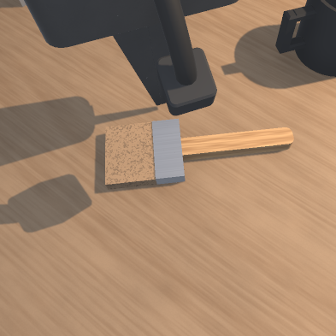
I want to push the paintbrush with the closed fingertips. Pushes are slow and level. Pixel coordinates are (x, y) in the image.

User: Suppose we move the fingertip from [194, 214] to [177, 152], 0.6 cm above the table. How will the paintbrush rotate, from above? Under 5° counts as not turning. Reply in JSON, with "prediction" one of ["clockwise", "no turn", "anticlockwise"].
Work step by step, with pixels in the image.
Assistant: In the image, it goes mostly up.
The center of mass is at [176, 149].
The push's line passes through the center of mass.
Pushing up, through the center of mass, slides it with almost no turn.
Answer: {"prediction": "no turn"}
